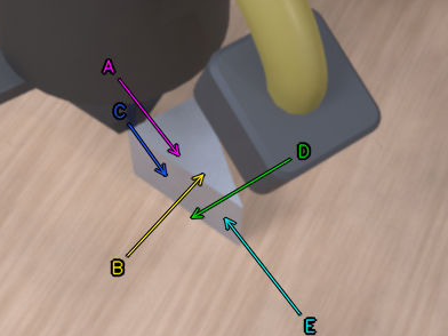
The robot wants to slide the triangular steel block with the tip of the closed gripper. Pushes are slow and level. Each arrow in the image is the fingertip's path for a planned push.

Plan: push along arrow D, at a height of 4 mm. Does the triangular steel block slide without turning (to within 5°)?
No.
